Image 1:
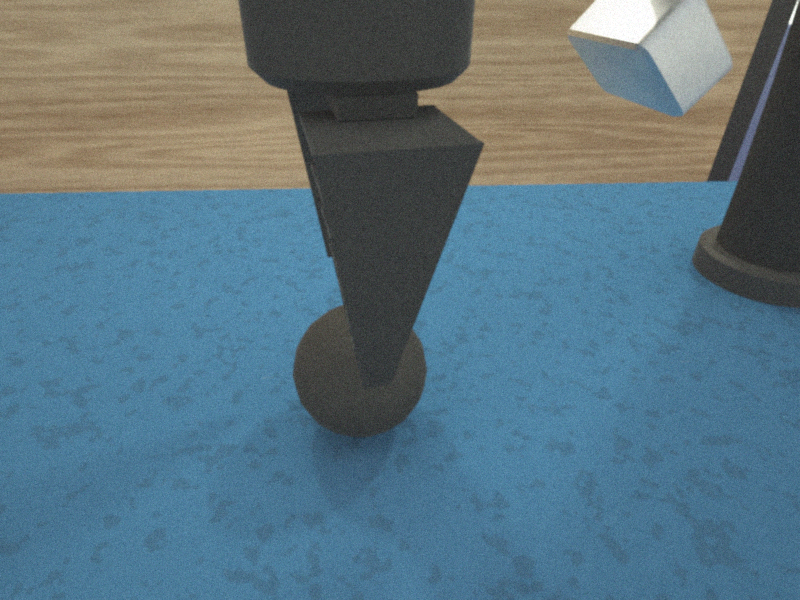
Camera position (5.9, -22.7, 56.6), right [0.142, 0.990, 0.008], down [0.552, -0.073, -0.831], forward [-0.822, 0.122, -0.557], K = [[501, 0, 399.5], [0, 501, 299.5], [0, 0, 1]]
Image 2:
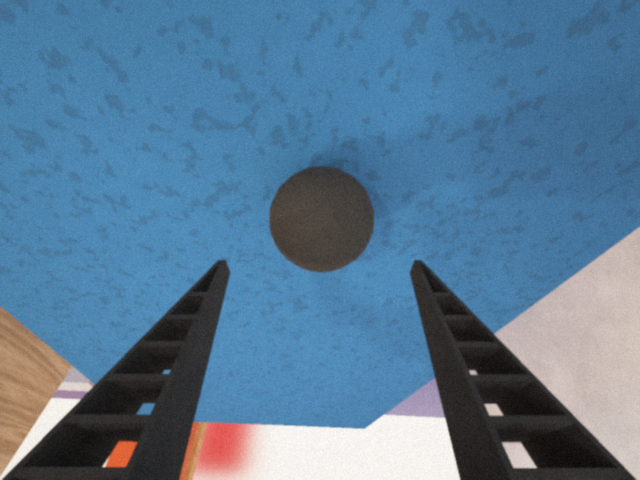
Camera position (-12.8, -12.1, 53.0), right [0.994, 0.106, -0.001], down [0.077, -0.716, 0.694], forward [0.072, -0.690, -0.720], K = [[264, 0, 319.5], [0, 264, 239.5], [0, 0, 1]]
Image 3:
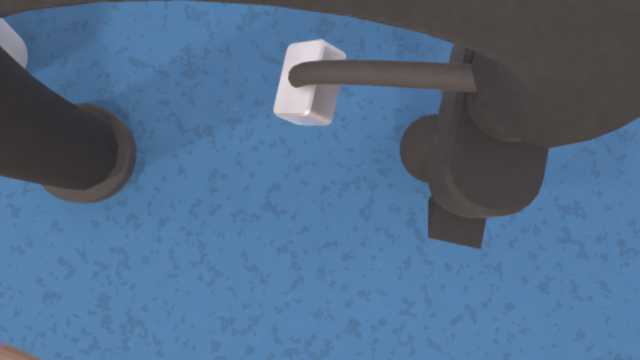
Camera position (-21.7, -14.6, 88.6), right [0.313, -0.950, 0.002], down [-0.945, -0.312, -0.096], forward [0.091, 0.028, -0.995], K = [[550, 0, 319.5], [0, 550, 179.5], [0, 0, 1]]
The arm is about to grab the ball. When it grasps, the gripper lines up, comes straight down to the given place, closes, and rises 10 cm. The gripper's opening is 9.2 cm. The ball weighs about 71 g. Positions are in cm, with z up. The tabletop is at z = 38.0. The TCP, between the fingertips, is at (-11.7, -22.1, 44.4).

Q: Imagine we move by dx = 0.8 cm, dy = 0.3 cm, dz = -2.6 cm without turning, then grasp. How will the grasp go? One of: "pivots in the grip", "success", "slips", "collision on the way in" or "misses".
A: success

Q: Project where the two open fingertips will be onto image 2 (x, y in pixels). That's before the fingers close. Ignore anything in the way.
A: (253, 227) and (415, 228)

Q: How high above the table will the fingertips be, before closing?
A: 3.8 cm
